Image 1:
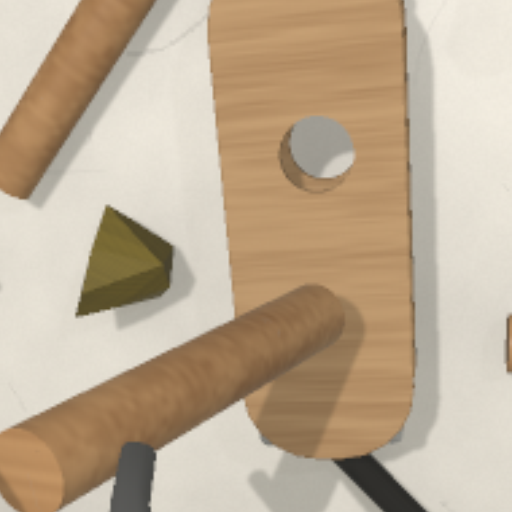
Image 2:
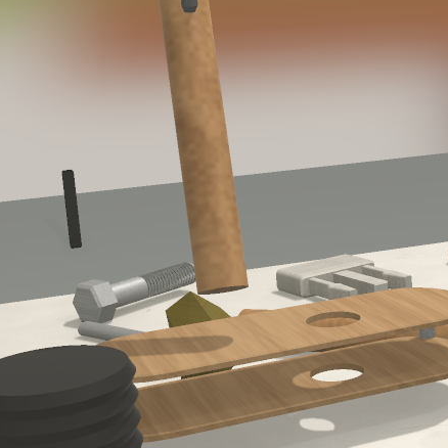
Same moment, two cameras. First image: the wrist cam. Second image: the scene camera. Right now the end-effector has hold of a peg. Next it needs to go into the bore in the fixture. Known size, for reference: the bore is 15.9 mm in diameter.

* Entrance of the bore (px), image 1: (316, 154)
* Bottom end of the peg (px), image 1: (314, 316)
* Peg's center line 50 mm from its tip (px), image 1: (187, 385)
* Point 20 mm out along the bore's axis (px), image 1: (305, 170)
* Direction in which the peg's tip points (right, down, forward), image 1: [0.52, -0.35, 0.78]
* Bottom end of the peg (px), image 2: (223, 290)
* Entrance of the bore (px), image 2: (333, 319)
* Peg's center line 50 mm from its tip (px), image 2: (199, 115)
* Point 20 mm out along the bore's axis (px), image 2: (328, 251)
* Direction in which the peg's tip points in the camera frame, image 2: [0.16, 0.97, -0.15]
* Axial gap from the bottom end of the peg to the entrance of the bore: 13.7 mm
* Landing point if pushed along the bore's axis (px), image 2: (227, 337)
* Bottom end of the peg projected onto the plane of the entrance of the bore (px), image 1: (321, 298)
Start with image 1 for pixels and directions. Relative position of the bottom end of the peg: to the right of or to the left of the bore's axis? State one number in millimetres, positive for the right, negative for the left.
+2.3
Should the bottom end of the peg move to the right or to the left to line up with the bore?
Left
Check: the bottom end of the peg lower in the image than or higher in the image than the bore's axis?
Lower
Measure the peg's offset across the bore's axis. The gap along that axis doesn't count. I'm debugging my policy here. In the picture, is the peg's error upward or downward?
Downward
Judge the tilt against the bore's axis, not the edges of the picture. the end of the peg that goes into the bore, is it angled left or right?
right
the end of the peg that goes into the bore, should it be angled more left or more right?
left
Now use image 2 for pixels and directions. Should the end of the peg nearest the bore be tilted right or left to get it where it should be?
left
